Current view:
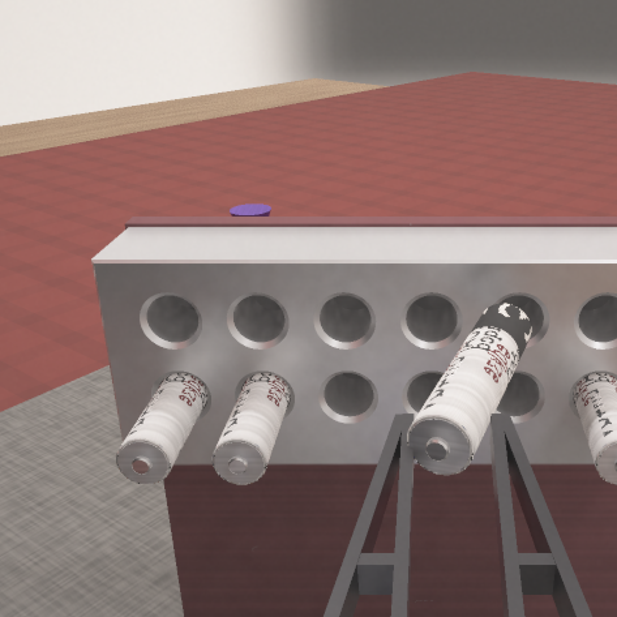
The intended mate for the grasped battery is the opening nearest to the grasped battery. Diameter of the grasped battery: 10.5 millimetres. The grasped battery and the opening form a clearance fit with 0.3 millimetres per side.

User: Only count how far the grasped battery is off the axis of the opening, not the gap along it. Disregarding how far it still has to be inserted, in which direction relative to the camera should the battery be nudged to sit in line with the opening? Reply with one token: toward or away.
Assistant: away
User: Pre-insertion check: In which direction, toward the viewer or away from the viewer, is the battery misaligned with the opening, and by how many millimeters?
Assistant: Toward the viewer, 5 mm
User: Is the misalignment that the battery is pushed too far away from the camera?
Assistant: No
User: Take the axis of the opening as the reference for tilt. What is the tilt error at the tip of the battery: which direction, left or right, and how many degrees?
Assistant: Right, 17°
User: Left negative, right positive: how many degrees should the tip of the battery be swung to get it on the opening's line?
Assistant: -17°
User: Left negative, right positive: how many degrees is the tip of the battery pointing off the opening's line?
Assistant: 17°
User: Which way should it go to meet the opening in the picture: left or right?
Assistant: Right
